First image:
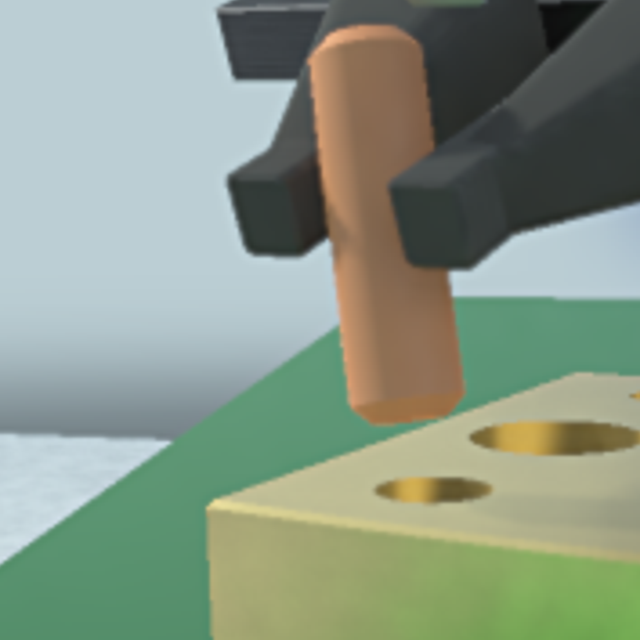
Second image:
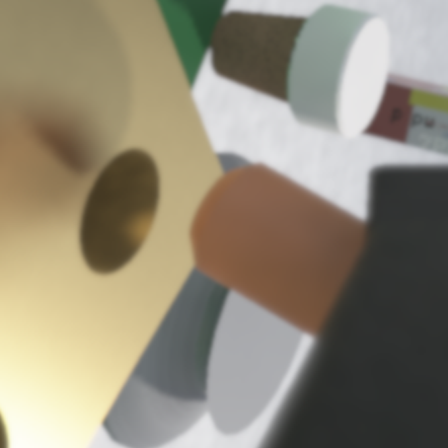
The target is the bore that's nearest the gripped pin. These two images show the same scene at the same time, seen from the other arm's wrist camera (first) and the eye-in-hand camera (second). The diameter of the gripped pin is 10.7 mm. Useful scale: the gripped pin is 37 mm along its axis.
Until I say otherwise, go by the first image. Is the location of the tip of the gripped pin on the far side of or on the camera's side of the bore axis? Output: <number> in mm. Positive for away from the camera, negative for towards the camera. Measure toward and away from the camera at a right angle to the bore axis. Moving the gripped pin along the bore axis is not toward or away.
-3

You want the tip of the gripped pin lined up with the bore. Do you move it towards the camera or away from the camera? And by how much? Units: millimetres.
Away, 3 mm

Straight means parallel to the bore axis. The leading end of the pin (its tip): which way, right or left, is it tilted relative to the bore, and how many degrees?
Right, 7°

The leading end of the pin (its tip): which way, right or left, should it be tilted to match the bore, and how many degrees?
Left, 7°

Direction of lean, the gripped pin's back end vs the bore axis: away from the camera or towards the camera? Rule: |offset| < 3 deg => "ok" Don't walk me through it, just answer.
Away
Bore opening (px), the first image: (433, 489)
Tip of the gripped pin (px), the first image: (410, 420)
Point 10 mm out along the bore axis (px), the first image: (432, 384)
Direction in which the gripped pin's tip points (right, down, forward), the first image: [0.14, 0.98, -0.14]
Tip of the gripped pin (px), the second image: (214, 206)
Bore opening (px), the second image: (122, 211)
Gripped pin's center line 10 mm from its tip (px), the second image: (312, 263)
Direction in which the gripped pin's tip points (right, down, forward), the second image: [-0.87, -0.48, 0.15]
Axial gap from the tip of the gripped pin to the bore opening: 7 mm
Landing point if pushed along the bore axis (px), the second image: (143, 185)
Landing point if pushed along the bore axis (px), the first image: (411, 496)

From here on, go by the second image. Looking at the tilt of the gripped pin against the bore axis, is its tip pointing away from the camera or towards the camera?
Towards

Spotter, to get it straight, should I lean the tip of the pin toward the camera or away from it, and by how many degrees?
Away from the camera, 7°
